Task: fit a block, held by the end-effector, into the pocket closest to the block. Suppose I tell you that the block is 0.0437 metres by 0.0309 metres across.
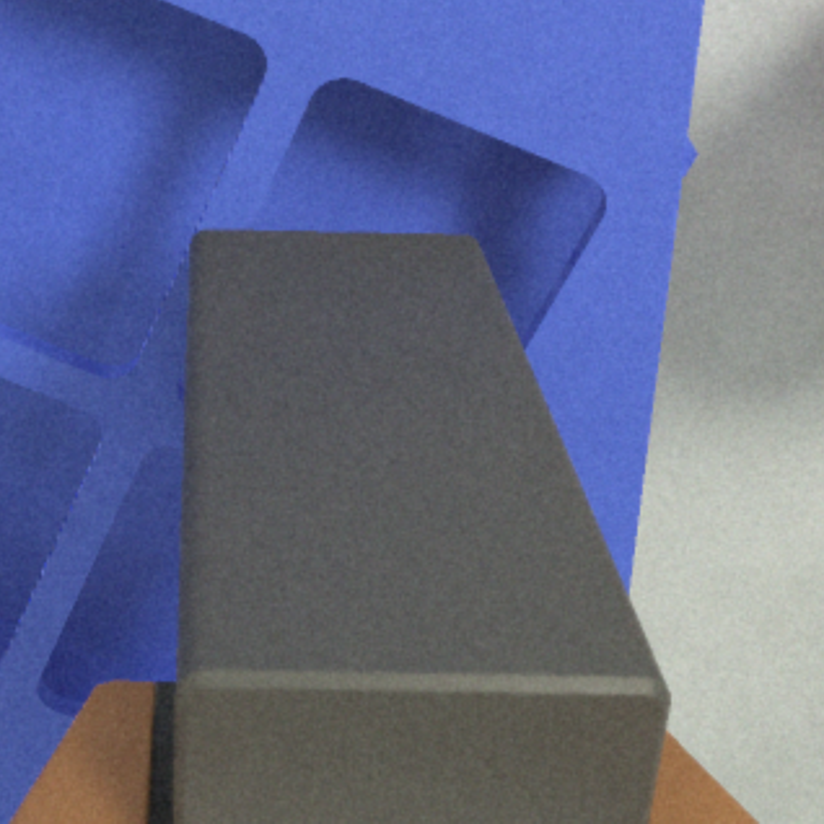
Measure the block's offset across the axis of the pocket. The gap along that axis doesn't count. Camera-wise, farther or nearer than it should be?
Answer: Farther

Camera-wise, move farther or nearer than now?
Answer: Nearer

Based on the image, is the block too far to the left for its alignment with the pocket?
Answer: Yes

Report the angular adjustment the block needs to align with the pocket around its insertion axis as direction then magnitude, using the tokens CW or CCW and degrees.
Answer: CW 20

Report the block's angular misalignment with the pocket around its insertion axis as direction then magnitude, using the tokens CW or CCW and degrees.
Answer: CCW 20

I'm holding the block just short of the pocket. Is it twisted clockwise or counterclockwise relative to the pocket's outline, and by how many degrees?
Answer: Counterclockwise, 20 degrees.

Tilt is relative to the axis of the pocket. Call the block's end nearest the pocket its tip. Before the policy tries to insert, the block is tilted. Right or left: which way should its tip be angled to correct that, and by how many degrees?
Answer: Right, 6 degrees
